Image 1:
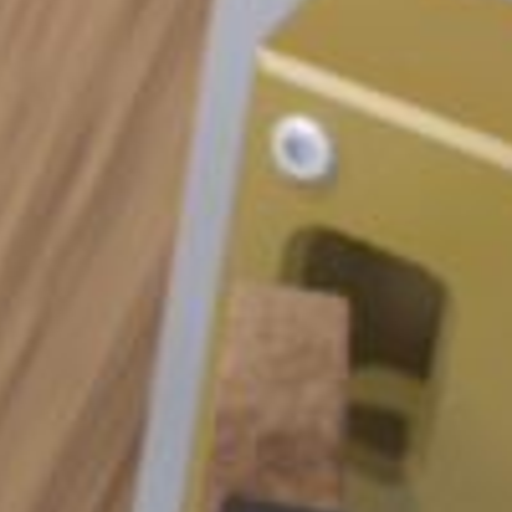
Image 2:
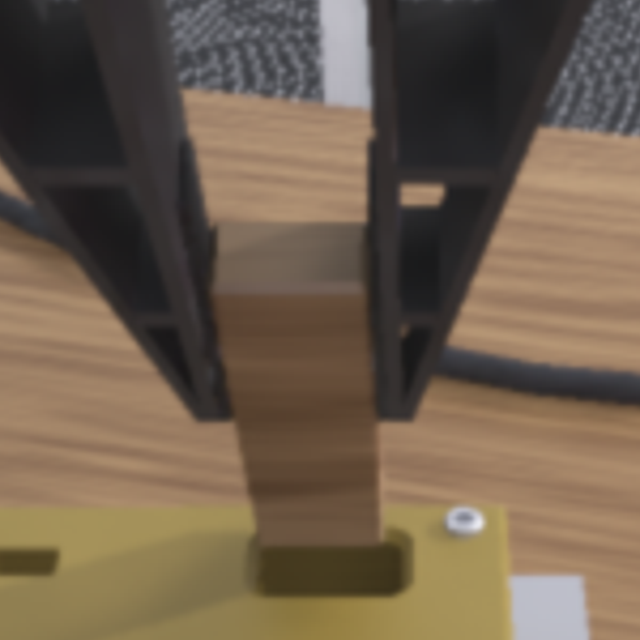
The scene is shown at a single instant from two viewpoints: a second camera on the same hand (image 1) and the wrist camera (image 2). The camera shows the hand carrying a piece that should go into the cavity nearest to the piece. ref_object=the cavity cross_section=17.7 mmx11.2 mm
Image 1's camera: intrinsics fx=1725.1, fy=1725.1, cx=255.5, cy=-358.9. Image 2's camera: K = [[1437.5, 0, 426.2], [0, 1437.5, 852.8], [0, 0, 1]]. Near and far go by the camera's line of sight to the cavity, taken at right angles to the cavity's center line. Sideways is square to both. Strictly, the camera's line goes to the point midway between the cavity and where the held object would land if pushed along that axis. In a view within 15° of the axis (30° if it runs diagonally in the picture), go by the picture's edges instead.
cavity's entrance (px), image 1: [354, 356]
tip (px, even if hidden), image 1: [278, 361]
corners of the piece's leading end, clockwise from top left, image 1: [245, 281], [339, 297], [310, 439], [220, 423]
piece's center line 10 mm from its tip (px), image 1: [268, 465]
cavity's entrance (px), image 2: [329, 561]
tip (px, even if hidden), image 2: [321, 518]
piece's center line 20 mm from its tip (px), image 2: [308, 414]
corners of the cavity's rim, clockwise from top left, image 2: [260, 533], [403, 533], [402, 590], [252, 590]
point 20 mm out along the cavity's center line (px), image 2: [319, 414]
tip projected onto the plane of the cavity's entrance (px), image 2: [322, 536]
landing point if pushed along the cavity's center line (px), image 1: [293, 340]
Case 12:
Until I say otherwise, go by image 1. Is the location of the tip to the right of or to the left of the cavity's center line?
left
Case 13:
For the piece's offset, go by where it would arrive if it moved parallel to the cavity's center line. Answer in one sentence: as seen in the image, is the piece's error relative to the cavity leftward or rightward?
Its error is leftward.
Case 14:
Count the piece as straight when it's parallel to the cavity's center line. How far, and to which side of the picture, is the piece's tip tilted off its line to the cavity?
20° to the left
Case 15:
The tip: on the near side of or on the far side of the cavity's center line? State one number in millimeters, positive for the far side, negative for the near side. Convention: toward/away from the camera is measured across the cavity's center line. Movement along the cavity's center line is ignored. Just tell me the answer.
2.5
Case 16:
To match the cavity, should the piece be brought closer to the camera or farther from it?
Closer
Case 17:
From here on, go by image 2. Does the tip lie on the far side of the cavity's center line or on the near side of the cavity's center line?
far side
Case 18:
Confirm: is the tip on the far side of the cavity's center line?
yes
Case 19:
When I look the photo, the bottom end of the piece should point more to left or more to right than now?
left
